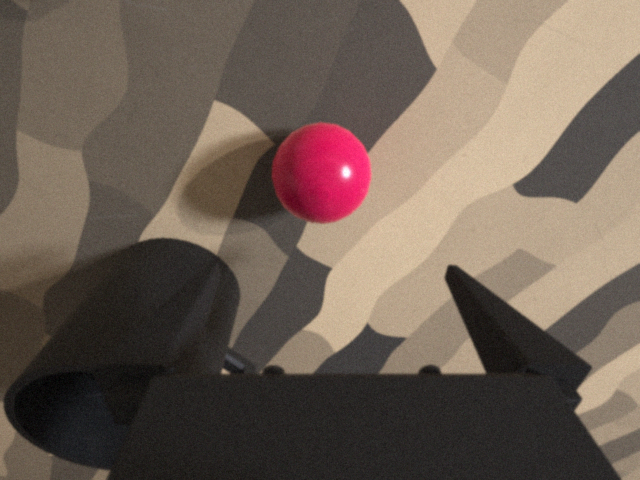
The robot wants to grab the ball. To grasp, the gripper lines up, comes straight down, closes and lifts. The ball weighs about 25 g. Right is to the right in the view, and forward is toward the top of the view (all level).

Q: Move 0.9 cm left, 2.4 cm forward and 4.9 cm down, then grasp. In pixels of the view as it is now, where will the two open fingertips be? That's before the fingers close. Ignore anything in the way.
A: (215, 161) and (401, 165)

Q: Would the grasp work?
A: Yes
